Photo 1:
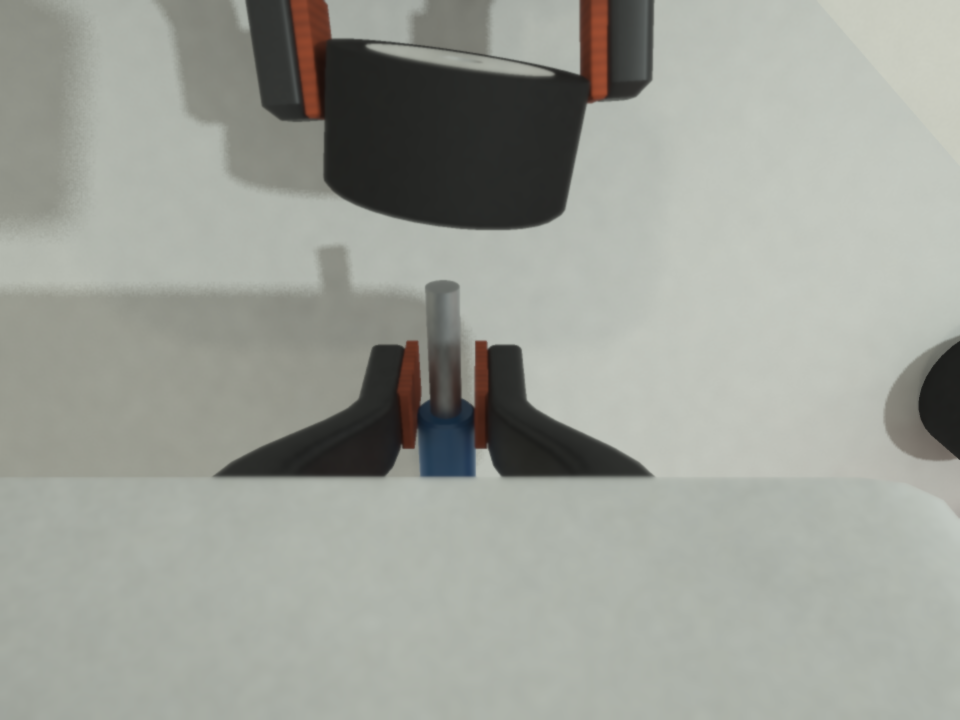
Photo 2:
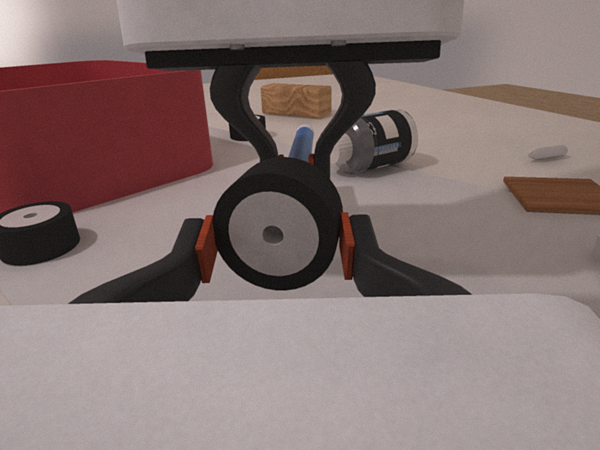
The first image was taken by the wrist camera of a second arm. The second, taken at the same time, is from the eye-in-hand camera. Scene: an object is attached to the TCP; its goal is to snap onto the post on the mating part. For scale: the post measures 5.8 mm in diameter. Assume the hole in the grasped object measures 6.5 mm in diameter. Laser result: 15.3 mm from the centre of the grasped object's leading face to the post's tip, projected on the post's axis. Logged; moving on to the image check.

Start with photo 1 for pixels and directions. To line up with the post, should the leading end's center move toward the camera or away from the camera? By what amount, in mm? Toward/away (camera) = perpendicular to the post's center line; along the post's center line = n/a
toward, 2.1 mm

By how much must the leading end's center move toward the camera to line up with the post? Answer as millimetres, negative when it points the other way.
2.1

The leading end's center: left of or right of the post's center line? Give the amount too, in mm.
right, 1.0 mm

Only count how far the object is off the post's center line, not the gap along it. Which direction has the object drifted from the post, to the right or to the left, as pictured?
It has drifted to the right.

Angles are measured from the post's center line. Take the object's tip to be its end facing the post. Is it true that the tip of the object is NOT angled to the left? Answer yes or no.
no

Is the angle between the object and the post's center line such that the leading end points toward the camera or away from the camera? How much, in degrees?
0°
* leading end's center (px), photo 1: (446, 192)
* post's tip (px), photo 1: (442, 286)
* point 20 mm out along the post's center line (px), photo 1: (438, 164)
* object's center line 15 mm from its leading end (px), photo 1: (457, 91)
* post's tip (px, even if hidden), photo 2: (292, 191)
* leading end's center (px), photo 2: (287, 211)
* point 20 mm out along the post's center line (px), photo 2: (288, 210)
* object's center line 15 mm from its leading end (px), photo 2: (276, 229)
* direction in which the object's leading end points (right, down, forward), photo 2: [0.19, -0.40, 0.90]
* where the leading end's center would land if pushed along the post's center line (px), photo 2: (290, 196)
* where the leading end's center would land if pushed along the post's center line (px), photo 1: (448, 281)

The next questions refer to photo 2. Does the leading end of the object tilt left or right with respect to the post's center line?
right

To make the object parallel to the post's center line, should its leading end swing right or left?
left

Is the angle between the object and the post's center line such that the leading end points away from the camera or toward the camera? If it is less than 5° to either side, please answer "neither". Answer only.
neither
